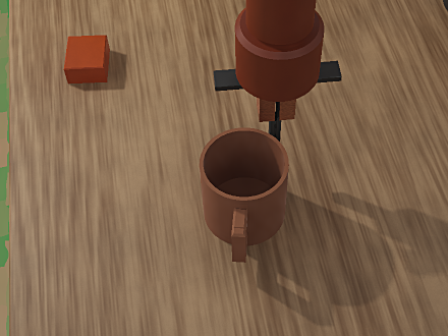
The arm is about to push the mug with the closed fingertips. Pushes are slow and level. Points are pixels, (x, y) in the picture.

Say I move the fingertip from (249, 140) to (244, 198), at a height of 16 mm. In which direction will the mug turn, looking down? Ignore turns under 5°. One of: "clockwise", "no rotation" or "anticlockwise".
no rotation

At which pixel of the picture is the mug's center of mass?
(243, 196)

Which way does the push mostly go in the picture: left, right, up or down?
down
